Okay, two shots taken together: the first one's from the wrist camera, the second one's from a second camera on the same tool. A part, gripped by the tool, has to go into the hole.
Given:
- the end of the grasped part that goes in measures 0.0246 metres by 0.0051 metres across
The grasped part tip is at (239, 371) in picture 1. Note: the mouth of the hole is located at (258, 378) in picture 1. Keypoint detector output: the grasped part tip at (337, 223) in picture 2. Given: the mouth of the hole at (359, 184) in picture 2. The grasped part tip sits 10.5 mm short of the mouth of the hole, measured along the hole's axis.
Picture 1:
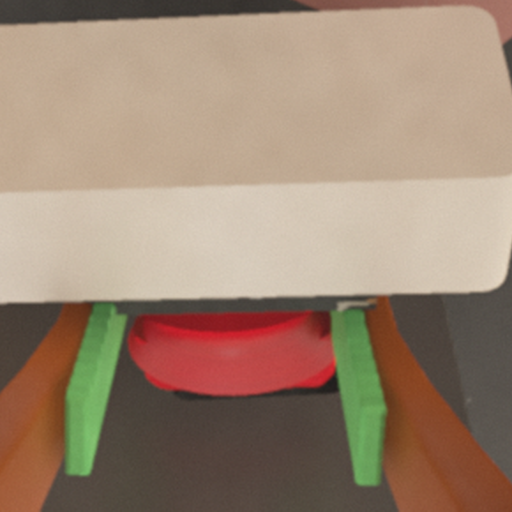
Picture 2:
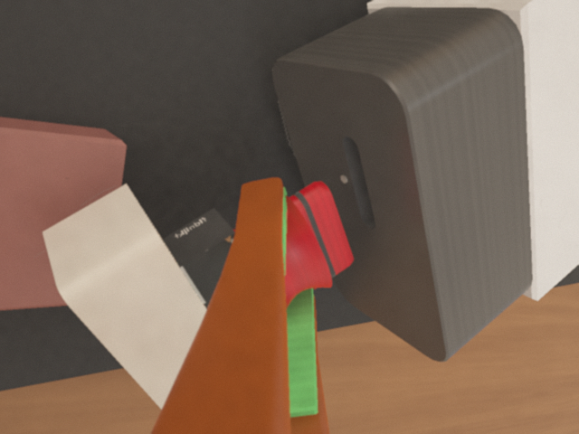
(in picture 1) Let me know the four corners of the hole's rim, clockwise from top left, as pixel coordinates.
(171, 364), (343, 357), (347, 393), (171, 401)
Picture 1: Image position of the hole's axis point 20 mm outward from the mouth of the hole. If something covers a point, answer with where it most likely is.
(264, 313)
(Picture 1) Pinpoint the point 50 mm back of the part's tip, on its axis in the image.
(201, 98)
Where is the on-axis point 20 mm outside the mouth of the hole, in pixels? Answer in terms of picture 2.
(291, 228)
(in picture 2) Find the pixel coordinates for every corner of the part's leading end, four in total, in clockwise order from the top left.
(317, 178), (329, 187), (355, 263), (343, 253)
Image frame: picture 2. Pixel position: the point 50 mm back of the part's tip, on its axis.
(136, 355)
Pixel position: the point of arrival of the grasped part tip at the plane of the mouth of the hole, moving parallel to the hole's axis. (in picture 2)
(371, 200)
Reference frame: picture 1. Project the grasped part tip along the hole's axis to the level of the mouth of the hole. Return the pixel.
(238, 402)
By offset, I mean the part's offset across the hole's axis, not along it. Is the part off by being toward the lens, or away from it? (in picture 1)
Toward the lens, 3.7 mm.
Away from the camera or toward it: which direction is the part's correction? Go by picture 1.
Away from the camera.
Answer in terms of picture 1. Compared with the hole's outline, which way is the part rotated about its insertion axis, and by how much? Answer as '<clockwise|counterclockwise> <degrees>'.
clockwise 4
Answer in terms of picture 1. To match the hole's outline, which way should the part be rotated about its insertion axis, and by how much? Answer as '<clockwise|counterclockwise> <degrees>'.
counterclockwise 4
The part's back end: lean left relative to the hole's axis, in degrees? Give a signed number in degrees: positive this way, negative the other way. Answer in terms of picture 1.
+6
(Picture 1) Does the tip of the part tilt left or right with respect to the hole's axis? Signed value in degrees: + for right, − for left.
+6
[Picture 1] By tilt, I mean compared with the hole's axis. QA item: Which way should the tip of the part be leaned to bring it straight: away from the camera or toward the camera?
The tip should be leaned 6° away from the camera.
